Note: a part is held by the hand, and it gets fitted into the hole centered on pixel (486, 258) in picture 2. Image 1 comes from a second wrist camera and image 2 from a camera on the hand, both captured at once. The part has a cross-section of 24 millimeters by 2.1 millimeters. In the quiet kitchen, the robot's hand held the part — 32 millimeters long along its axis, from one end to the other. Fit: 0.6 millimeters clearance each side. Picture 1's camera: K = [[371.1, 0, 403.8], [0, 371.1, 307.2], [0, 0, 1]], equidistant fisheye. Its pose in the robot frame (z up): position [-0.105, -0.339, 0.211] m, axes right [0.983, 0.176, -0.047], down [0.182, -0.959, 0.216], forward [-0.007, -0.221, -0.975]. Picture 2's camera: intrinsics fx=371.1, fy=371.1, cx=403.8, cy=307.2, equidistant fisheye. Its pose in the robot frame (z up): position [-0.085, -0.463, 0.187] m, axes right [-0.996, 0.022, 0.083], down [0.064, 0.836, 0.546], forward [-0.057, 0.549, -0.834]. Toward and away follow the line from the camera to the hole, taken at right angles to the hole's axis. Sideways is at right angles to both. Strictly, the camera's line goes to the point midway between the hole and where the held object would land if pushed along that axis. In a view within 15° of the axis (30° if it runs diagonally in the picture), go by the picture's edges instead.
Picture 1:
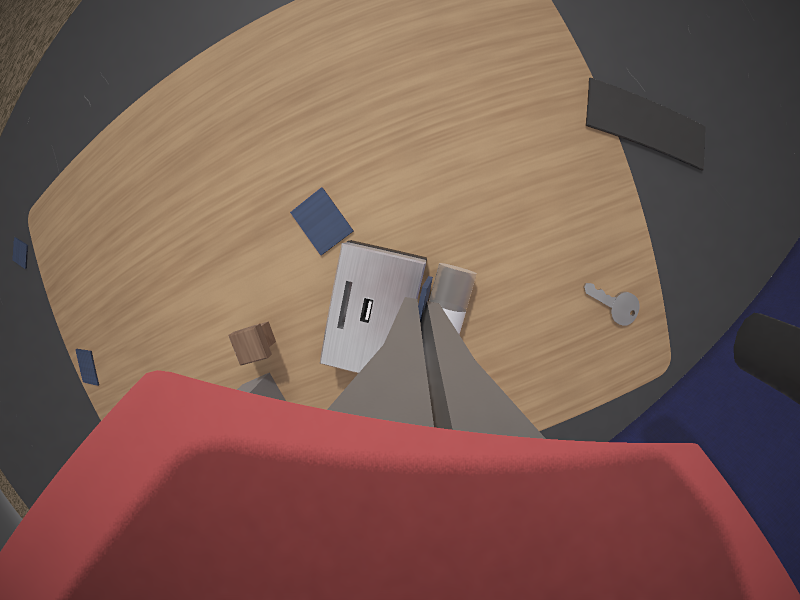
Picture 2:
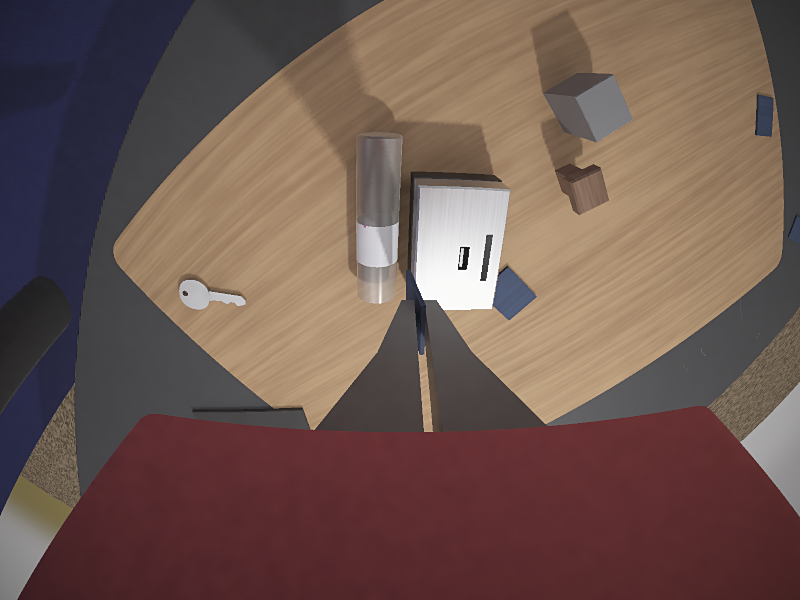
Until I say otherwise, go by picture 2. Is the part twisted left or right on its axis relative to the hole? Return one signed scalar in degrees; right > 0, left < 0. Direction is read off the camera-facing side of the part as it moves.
-2
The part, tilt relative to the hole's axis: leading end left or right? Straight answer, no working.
left
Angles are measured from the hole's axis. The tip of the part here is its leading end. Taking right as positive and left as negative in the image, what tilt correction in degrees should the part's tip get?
5°
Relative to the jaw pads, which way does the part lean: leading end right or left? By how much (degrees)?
left, 10°
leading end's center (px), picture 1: (425, 300)
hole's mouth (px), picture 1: (344, 305)
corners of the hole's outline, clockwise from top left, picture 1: (346, 280), (352, 282), (343, 329), (337, 327)
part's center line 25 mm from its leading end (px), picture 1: (420, 312)
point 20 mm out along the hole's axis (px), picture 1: (335, 314)
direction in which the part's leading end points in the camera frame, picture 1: [0.14, -0.21, 0.97]
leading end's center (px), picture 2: (408, 292)
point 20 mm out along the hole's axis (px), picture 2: (498, 278)
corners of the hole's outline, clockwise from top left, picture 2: (486, 234), (493, 234), (486, 281), (479, 281)
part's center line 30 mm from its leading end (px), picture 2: (421, 329)
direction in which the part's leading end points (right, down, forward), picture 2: [-0.18, -0.53, 0.83]
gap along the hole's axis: 8.6 mm
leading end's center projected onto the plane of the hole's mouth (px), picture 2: (406, 283)
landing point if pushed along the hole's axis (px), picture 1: (425, 297)
